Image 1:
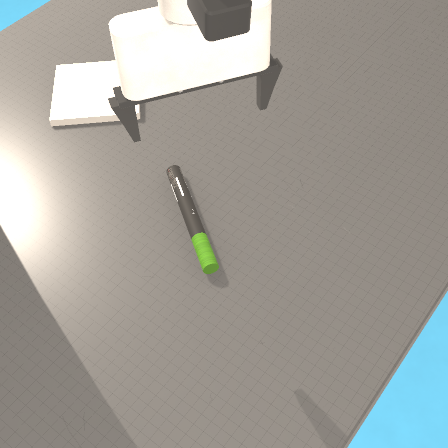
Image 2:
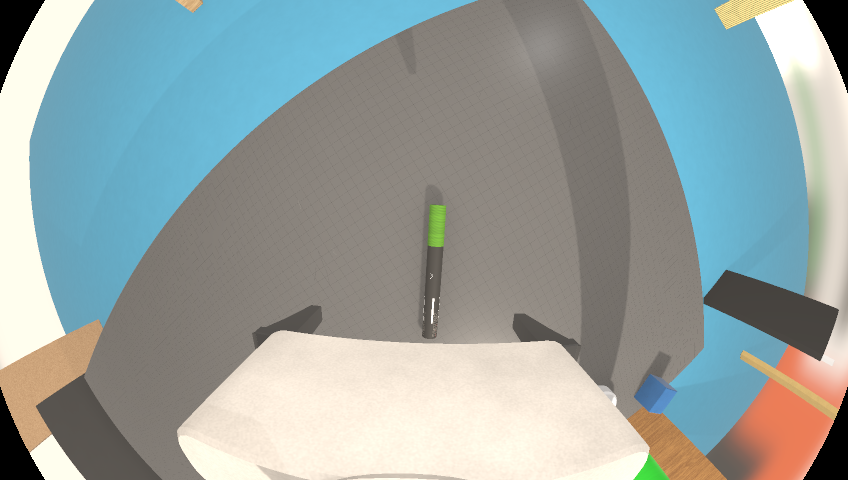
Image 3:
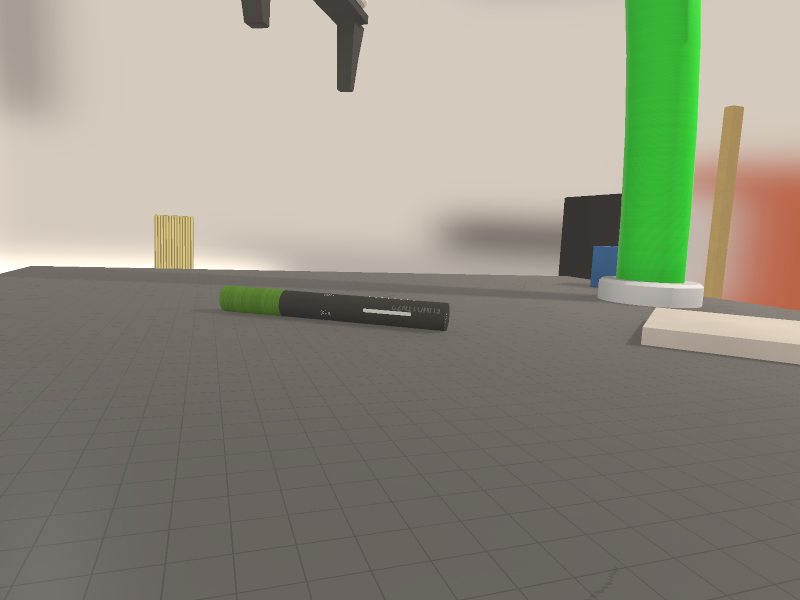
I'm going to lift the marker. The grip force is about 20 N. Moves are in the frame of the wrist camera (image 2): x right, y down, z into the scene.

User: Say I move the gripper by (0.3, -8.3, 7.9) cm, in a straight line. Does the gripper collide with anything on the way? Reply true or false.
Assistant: false

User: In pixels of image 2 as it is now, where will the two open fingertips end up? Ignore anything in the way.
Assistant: (358, 189) and (488, 195)

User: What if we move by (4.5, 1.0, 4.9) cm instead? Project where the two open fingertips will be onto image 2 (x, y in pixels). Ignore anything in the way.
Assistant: (406, 311) and (547, 311)

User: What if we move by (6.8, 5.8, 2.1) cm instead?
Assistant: (440, 389) and (582, 378)
